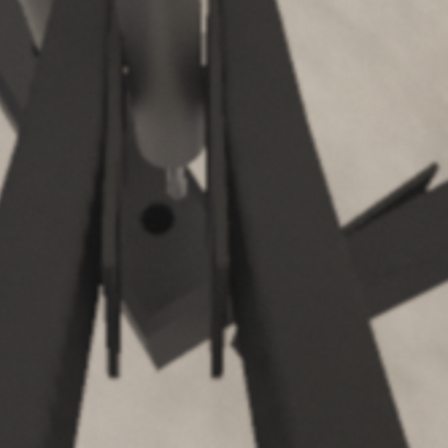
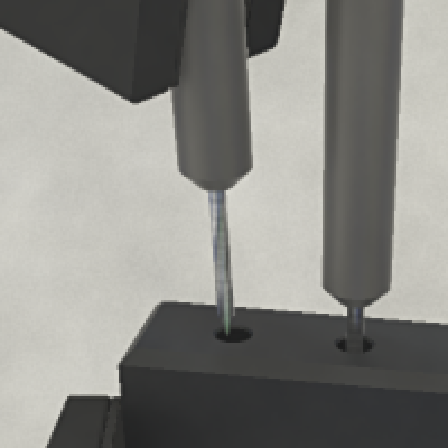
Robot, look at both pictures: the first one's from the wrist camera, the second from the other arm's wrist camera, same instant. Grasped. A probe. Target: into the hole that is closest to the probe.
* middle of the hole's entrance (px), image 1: x=157, y=218
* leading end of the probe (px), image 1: x=177, y=200
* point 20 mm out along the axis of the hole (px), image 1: x=138, y=150
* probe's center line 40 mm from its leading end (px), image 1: x=163, y=42
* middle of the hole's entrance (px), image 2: x=233, y=333
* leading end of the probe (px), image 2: x=227, y=334
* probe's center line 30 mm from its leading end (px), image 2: x=207, y=48
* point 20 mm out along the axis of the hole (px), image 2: x=227, y=154
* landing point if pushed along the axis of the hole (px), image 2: x=227, y=346
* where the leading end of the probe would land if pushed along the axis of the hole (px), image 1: x=178, y=204
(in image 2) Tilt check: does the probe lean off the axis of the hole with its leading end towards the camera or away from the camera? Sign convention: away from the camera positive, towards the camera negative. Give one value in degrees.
2.0
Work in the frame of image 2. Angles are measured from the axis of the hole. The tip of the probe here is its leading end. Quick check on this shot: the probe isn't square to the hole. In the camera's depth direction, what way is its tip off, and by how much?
Away from the camera, 2.0°
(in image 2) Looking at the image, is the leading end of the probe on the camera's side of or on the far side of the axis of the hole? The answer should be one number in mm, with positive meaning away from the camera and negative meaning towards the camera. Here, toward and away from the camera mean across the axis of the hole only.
-2.9
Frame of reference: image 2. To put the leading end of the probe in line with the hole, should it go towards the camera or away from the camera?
away
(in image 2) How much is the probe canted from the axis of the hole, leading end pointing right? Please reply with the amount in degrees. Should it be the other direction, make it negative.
1.9
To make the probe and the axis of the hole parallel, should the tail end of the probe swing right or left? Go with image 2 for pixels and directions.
right
